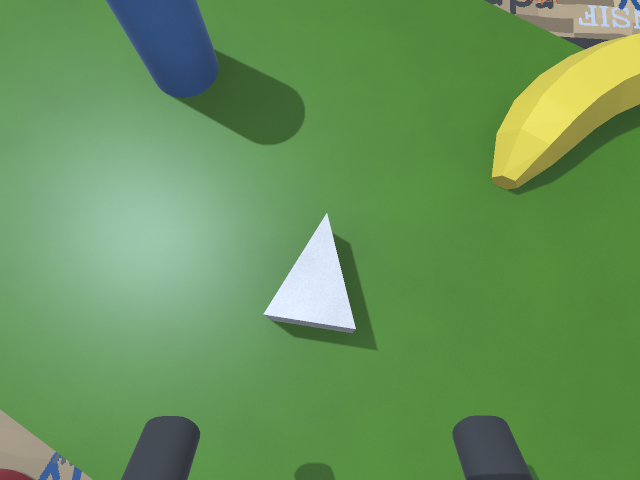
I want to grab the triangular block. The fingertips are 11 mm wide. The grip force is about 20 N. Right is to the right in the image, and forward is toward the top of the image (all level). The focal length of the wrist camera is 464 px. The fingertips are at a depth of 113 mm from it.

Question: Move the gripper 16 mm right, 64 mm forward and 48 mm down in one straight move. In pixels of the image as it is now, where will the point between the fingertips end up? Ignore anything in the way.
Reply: (367, 232)

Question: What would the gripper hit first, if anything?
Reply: Nothing
